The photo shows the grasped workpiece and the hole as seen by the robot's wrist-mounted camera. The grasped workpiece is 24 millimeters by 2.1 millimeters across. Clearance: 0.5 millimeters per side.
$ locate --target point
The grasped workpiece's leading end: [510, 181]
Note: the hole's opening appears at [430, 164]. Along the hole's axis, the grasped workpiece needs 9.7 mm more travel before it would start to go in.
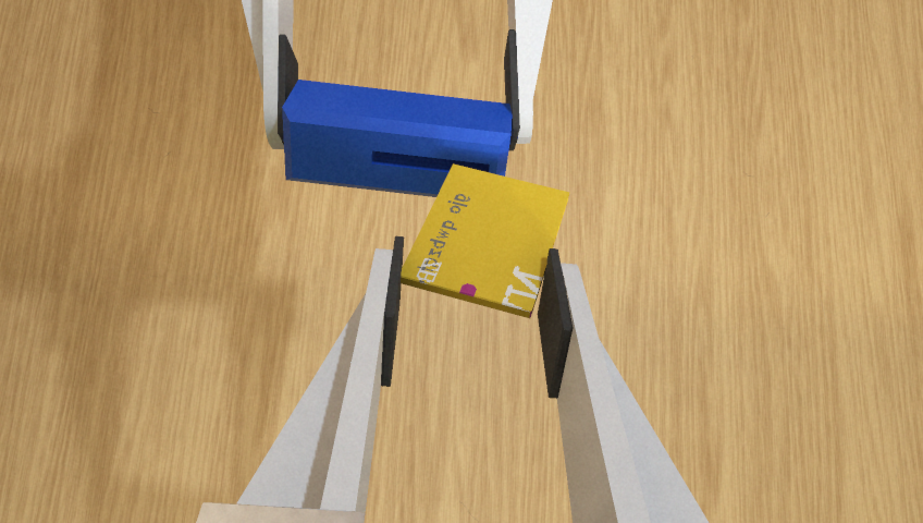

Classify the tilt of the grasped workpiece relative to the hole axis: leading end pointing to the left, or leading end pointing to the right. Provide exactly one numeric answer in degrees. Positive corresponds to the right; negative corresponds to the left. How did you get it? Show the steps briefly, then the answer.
Leading end at [510, 181]
30 mm back along its center line: [466, 289]
If it were straight, that would be at [506, 271]
The difference has a component of 36.0 px to the left
At about 5.83 px/mm, that's 36.0 / 5.83 = 6.2 mm
Its back end leans asin(6.2 / 30) = 12° that way, so its leading end points to the right
Final answer: 12
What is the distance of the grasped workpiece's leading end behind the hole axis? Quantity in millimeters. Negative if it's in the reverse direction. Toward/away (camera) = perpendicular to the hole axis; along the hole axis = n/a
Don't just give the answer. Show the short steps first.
Leading end at [510, 181], hole at [430, 164]
Gap along the axis ≈ 9.7 mm
Pushed straight in, it lands at [511, 157]
Its miss has a component of 16.4 px toward the viewer
Scale that way ≈ 4.19 px/mm
Offset = 16.4 / 4.19 = 3.9 mm
Final answer: -3.9
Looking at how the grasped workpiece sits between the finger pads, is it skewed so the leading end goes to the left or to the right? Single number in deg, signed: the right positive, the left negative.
16
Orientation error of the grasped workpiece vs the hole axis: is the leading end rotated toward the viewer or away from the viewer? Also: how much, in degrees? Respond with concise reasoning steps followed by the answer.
Leading end at [510, 181]
30 mm back along its center line: [466, 289]
If it were straight, that would be at [506, 271]
The difference has a component of 27.1 px away from the viewer
At about 4.64 px/mm, that's 27.1 / 4.64 = 5.8 mm
Its back end leans asin(5.8 / 30) = 11° that way, so its leading end points toward the viewer
Final answer: 11 degrees toward
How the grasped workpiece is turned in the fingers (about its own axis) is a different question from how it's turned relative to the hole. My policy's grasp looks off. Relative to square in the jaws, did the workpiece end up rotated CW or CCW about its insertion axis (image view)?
CCW
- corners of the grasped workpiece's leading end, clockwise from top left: [453, 163], [569, 191], [568, 199], [452, 171]
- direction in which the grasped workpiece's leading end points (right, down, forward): [0.29, -0.69, 0.66]
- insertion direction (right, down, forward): [0.07, -0.59, 0.81]
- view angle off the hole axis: 30 degrees
